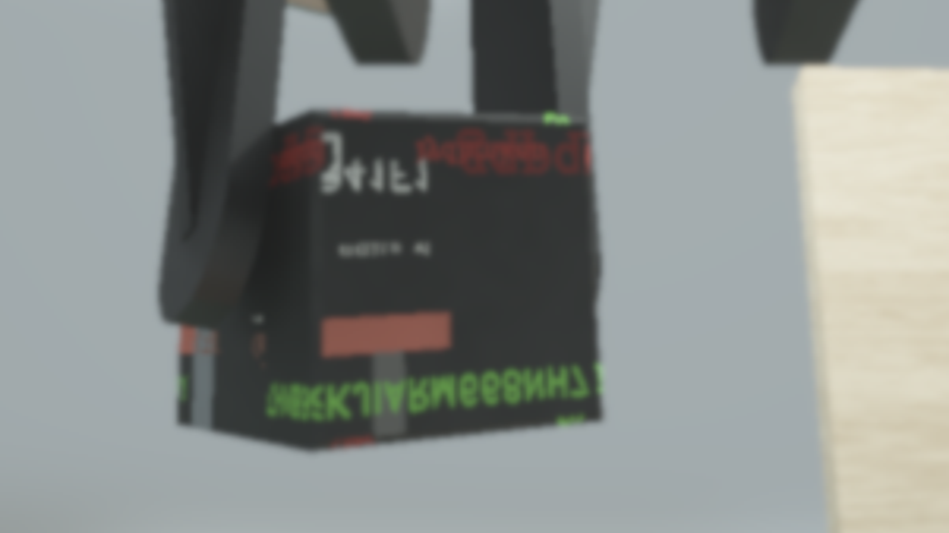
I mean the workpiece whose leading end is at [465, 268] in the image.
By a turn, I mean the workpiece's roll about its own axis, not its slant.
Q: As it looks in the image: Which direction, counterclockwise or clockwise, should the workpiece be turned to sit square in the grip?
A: Clockwise
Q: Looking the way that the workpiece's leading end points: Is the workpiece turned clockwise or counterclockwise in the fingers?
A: Clockwise
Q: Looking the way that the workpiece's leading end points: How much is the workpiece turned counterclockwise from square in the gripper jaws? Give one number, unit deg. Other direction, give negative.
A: -12
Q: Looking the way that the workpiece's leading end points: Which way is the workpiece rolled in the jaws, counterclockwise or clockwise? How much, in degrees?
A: Clockwise, 12 degrees
